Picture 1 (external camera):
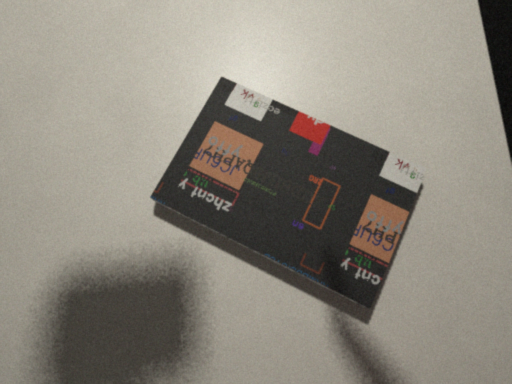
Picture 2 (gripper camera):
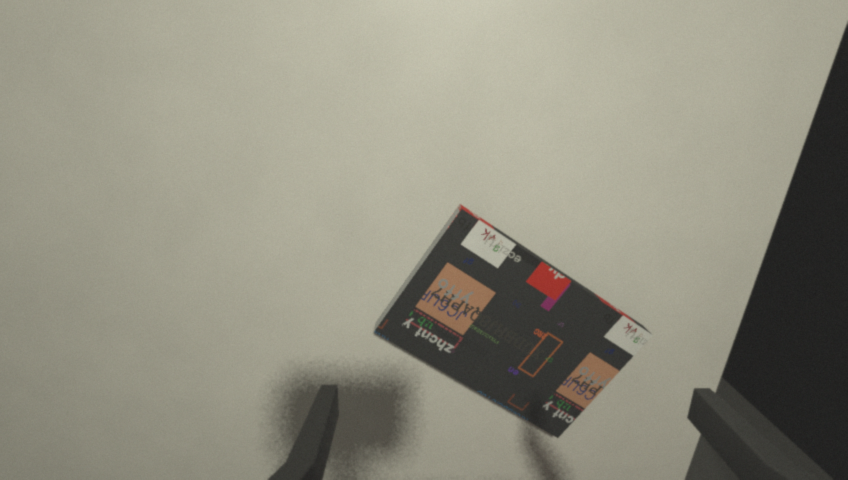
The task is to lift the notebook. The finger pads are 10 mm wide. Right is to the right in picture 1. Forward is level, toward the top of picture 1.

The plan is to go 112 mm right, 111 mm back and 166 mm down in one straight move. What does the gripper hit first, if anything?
The notebook
